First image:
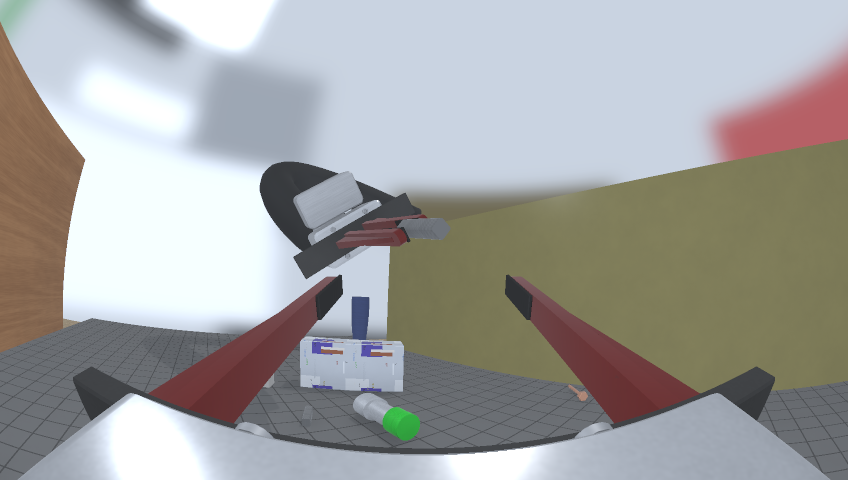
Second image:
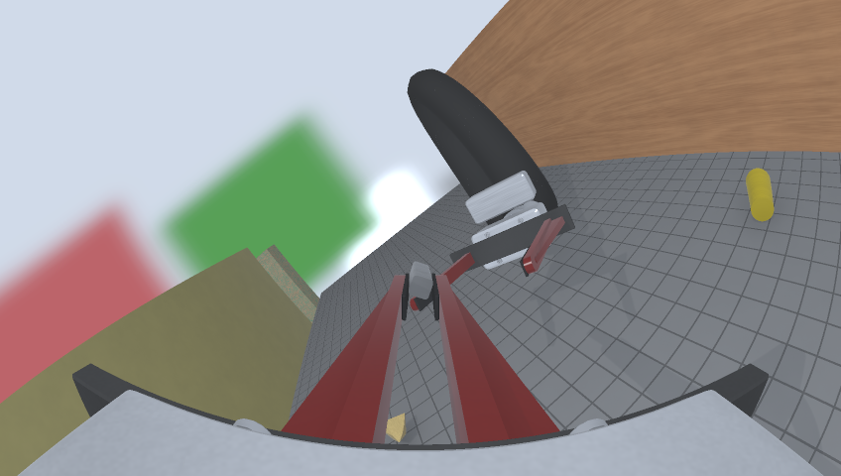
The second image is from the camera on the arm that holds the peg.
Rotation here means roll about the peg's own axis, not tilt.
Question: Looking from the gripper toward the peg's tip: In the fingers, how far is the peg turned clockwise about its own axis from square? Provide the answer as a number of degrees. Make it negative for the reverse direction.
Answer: 18.5

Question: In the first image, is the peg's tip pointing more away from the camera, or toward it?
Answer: Toward
